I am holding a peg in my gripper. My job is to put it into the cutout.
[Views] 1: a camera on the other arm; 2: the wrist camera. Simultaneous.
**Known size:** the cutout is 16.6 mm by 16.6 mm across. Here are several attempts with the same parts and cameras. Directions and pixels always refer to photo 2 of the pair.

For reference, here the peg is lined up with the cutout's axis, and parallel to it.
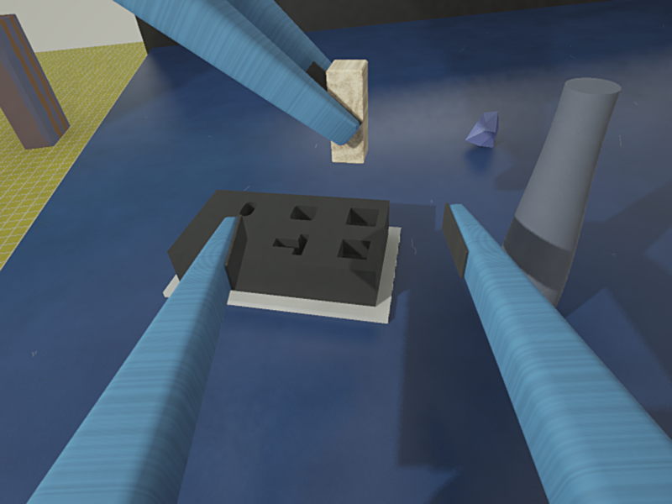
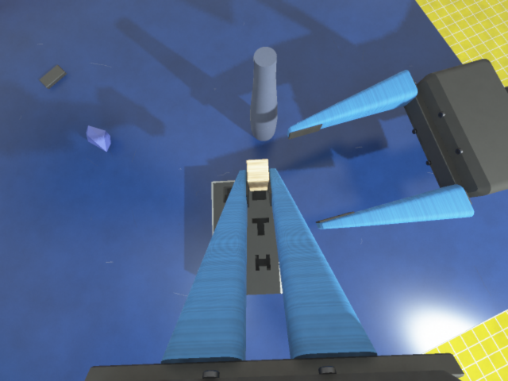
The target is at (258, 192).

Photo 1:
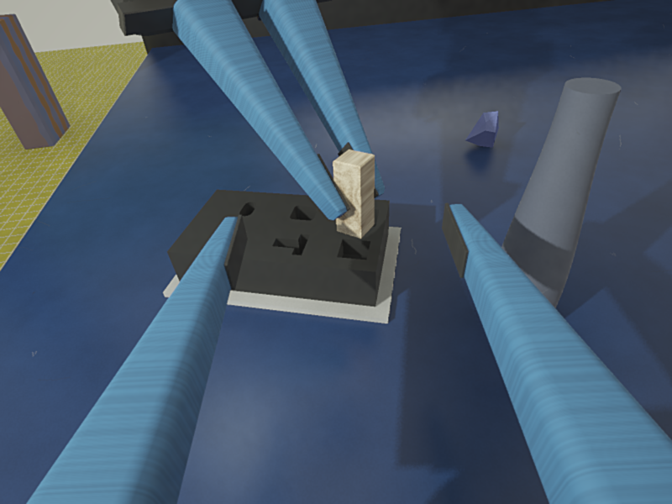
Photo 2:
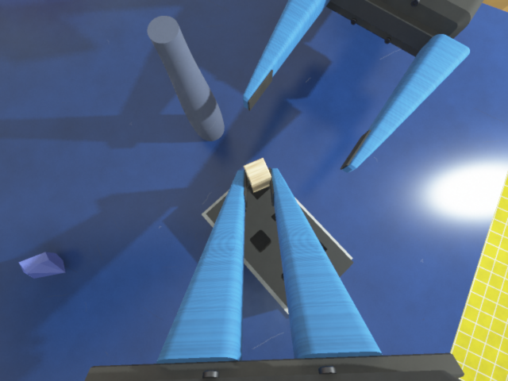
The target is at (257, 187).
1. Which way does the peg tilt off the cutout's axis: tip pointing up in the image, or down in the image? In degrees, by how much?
1° up
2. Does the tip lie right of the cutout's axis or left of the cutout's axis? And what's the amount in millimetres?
0.3 mm right
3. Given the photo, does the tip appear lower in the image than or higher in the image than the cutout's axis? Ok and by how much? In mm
2.5 mm higher
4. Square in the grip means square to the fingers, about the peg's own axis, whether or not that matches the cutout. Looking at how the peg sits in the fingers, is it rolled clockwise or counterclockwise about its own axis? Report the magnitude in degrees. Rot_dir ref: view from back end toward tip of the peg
20° counterclockwise
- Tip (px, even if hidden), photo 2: (258, 181)

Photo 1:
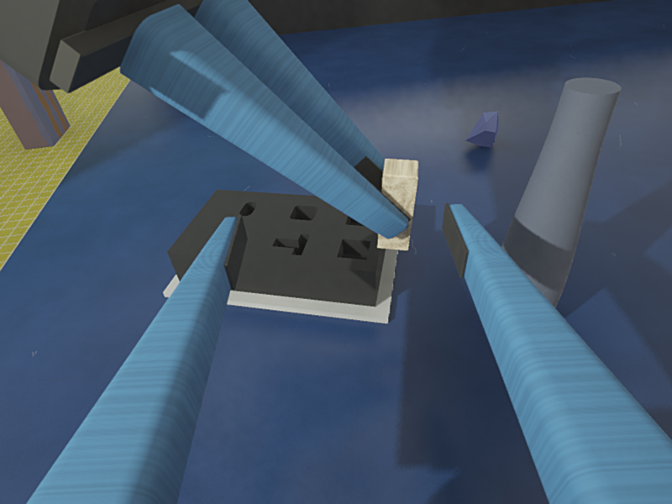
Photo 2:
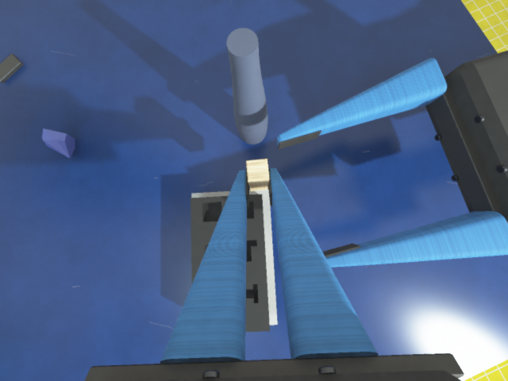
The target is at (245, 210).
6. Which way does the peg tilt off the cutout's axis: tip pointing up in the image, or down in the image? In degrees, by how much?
3° down
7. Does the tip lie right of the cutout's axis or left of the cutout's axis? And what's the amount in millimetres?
13.0 mm right
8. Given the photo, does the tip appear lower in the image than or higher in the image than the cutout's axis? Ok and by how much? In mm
23.4 mm higher
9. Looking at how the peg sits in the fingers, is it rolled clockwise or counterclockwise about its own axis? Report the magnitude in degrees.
3° counterclockwise
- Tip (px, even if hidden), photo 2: (258, 182)

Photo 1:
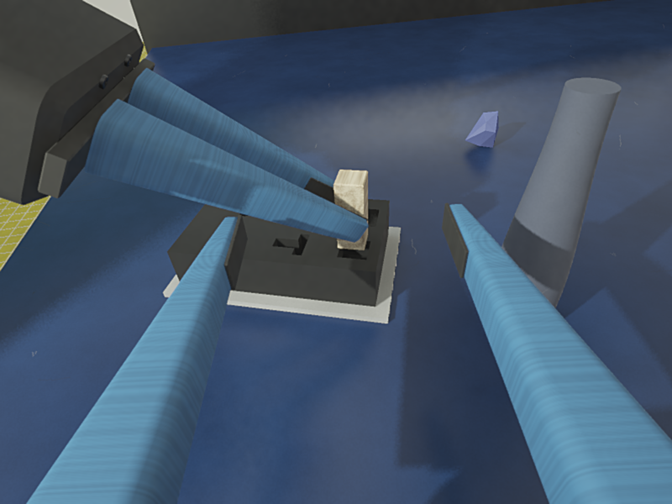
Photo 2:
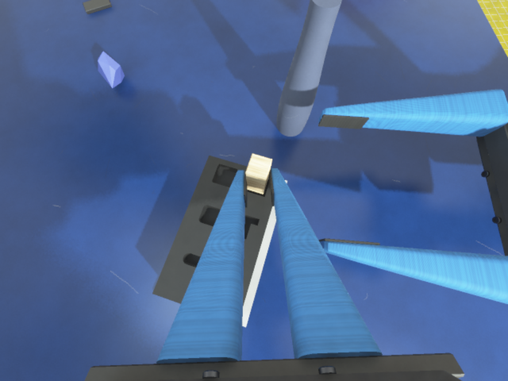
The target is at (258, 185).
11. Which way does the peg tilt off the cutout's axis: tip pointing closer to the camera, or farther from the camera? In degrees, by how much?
0°
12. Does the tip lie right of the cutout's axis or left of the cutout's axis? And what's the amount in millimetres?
1.0 mm left
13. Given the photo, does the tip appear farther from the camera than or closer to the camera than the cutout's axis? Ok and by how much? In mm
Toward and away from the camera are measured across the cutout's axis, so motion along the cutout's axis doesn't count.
0.3 mm closer
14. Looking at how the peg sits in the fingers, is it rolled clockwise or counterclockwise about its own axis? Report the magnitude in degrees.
20° clockwise
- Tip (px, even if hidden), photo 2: (257, 184)
